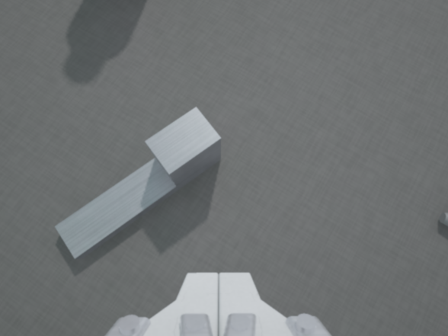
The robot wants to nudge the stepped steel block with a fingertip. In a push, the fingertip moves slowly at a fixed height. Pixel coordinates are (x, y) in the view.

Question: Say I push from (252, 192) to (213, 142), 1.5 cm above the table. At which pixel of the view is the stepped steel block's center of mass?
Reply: (163, 170)

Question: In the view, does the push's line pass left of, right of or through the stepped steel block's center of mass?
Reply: Right of it

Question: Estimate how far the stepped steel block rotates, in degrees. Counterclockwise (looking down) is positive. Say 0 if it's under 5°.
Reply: 18
